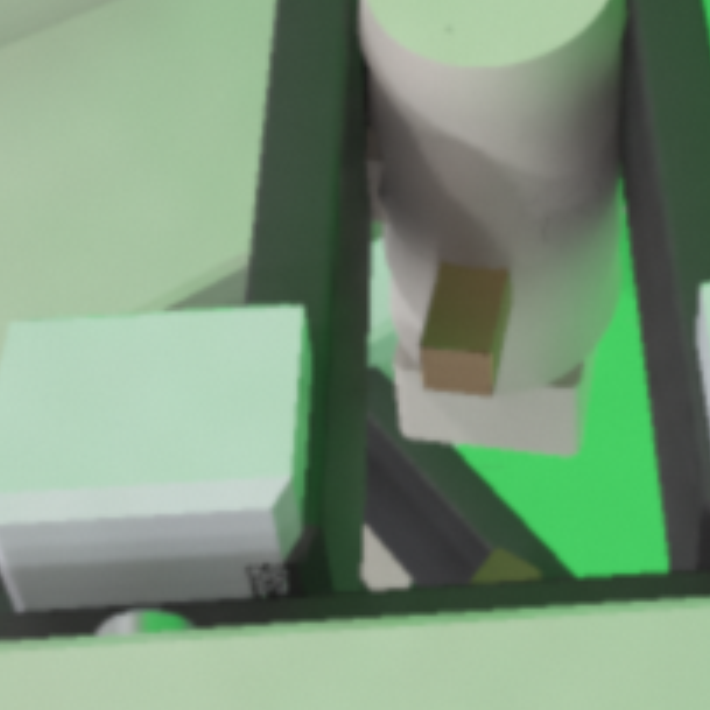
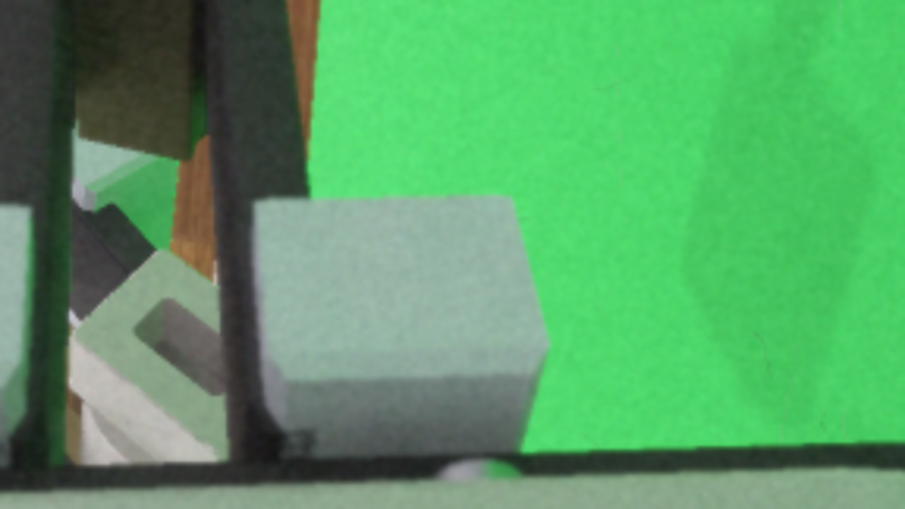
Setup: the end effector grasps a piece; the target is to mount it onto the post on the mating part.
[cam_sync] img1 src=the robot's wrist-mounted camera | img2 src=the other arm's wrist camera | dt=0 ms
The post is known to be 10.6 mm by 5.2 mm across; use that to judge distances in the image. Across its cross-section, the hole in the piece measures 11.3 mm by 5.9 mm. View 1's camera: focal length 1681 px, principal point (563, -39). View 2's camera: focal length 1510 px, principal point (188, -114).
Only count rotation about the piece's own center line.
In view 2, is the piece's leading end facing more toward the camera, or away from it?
Toward
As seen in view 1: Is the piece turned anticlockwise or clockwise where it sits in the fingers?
Clockwise
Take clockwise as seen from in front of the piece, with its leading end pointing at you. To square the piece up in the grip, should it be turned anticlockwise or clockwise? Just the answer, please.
Clockwise
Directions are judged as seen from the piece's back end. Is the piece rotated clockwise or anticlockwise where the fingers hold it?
Clockwise
